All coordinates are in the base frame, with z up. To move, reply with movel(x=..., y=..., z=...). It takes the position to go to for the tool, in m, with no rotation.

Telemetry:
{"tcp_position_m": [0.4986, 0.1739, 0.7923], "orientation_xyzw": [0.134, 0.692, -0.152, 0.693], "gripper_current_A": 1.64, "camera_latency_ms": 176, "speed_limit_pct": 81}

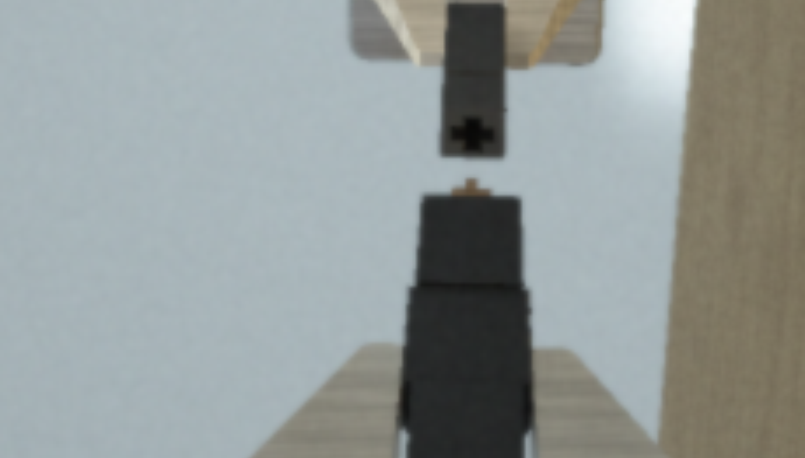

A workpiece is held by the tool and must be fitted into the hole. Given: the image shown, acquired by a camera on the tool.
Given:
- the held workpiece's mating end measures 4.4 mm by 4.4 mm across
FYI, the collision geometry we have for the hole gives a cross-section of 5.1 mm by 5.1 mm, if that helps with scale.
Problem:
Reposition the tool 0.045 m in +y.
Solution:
movel(x=0.4986, y=0.2189, z=0.7923)
